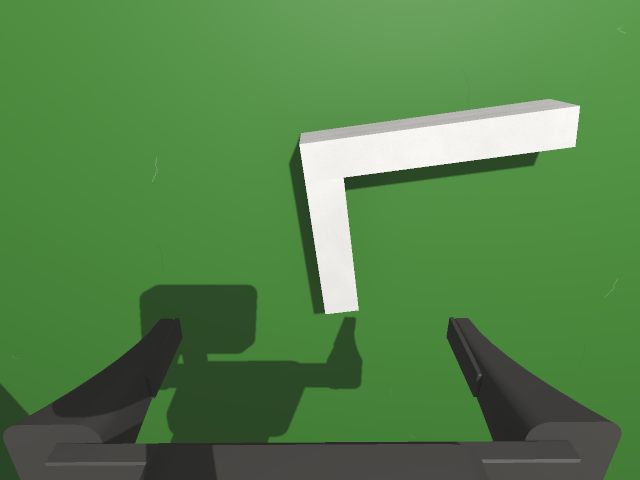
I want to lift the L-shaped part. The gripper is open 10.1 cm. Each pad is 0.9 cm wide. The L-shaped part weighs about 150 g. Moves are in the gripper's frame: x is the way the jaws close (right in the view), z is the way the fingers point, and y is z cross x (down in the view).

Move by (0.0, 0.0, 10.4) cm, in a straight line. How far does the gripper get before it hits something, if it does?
All the way
